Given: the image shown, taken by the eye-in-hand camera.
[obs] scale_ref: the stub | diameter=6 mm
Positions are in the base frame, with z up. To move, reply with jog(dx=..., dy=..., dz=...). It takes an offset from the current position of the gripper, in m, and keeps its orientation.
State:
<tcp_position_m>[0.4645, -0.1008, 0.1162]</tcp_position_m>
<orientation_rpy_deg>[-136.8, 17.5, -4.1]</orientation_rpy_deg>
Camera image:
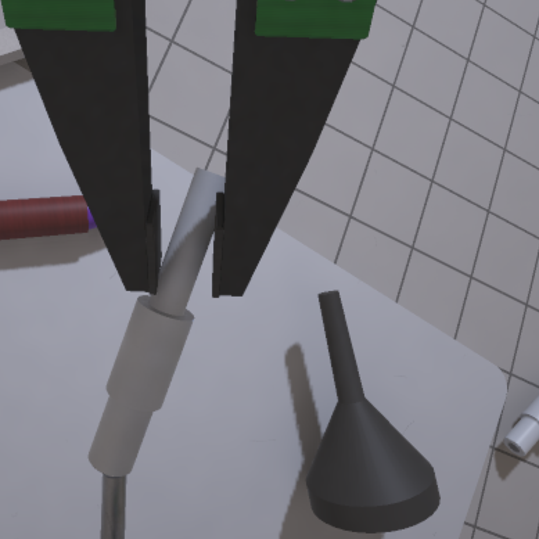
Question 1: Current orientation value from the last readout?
[-136.8, 17.5, -4.1]
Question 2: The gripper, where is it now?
[0.4645, -0.1008, 0.1162]
